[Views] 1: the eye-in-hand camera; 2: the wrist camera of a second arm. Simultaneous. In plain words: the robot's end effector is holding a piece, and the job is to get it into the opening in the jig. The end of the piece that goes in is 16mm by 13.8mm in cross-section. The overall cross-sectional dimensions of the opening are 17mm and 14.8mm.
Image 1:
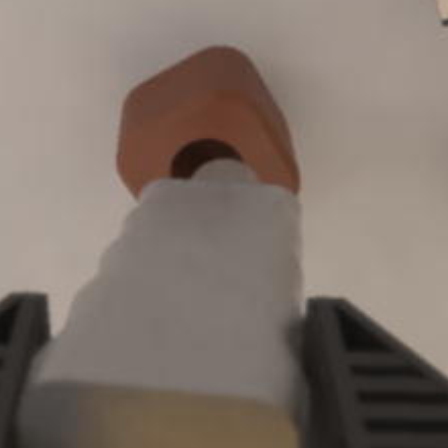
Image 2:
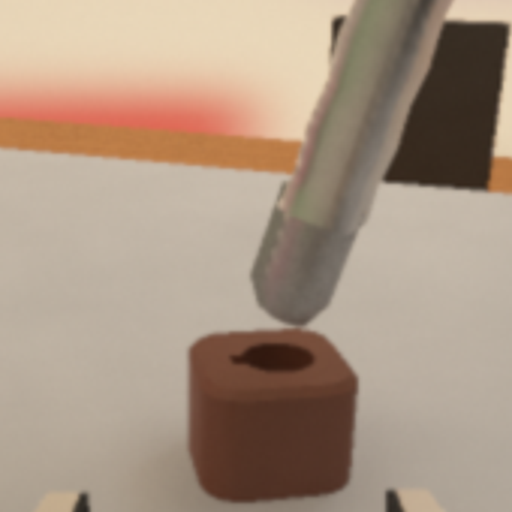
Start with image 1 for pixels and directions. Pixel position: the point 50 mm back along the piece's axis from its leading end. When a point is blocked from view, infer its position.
(199, 290)
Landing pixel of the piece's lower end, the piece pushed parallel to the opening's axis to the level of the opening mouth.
(224, 162)
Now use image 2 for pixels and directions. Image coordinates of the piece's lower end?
(286, 317)
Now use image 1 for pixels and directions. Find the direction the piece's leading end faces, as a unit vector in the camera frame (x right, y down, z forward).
[0.17, -0.28, 0.95]
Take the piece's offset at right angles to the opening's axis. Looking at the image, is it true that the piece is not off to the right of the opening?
No
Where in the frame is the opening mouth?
(207, 171)
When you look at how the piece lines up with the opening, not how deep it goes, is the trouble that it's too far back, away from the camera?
No
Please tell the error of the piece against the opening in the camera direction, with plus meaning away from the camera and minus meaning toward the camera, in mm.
-2 mm
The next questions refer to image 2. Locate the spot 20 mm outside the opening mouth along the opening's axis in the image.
(282, 261)
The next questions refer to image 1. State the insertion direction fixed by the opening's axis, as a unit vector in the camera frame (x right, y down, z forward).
[0.03, -0.53, 0.85]
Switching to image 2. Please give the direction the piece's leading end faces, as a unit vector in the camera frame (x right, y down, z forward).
[-0.32, 0.88, 0.35]
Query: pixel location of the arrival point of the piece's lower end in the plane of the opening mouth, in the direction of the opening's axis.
(283, 365)
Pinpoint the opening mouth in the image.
(278, 357)
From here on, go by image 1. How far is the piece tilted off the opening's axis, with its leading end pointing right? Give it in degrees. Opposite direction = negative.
6
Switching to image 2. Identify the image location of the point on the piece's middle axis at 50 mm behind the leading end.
(384, 56)
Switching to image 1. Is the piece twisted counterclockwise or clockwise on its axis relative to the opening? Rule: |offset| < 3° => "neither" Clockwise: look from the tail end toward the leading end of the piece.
Clockwise
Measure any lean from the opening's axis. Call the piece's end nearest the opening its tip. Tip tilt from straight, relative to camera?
17° away from the camera.
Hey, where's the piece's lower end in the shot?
(227, 188)
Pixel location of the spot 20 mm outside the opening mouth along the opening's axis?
(210, 228)
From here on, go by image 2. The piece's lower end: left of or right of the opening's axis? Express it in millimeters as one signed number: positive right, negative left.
1
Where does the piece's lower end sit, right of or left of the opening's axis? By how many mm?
Right, 1 mm
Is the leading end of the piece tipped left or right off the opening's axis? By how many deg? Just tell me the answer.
Left, 17°
